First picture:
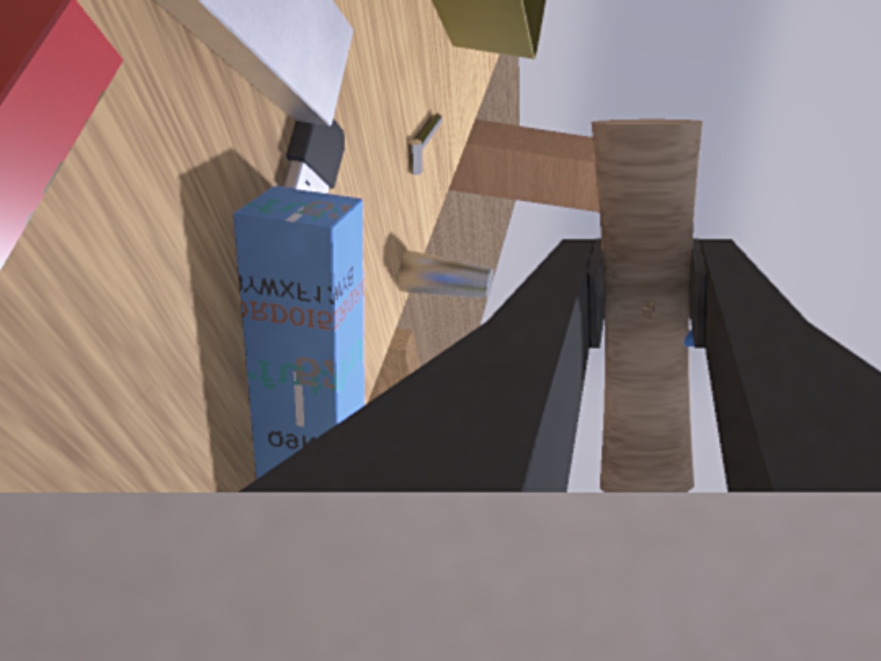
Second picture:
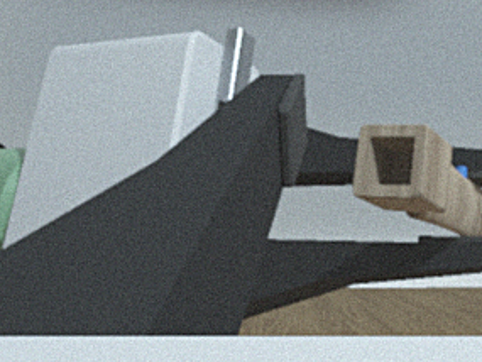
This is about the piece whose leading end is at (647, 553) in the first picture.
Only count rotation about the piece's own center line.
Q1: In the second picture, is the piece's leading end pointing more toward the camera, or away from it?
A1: Toward
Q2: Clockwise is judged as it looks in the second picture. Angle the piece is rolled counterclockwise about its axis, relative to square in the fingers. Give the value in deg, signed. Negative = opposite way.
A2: -2
